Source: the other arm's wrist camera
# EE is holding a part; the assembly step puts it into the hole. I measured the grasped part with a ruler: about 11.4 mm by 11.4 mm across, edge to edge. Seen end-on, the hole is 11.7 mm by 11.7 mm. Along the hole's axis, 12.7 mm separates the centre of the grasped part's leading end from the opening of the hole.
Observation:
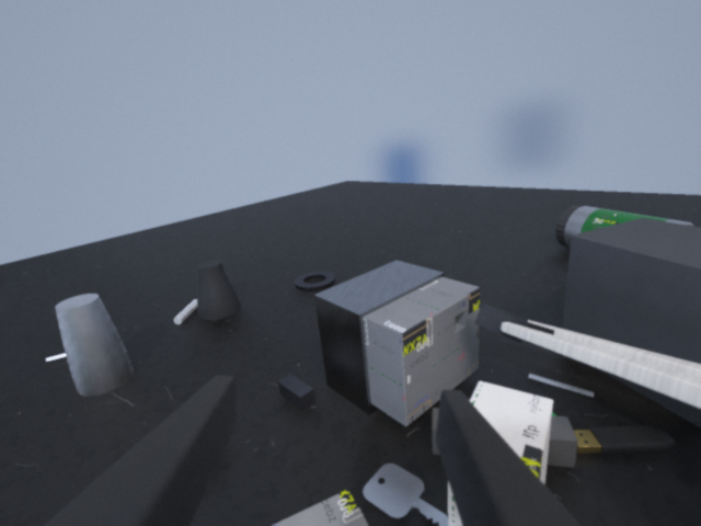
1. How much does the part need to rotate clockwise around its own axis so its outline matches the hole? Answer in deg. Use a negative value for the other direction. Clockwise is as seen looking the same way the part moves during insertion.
-20
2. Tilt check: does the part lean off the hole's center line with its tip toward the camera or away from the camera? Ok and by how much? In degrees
Toward, 29°
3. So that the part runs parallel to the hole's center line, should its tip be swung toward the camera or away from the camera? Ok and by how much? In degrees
Away, 29°
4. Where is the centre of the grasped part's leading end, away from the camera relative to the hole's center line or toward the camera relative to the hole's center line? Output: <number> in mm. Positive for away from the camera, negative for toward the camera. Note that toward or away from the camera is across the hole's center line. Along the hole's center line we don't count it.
-5.3
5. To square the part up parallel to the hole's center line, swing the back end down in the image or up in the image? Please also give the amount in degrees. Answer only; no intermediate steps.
Up, 3°
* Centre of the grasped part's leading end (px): [478, 312]
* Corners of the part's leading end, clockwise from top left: [482, 302], [481, 306], [474, 323], [475, 319]
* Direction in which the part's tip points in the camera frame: [-0.88, -0.35, 0.32]
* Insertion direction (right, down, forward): [-0.65, -0.20, 0.73]
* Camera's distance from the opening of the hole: 25.8 cm
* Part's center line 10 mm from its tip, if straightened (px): [493, 317]
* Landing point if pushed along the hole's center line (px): [460, 307]
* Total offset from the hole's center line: 10.4 mm
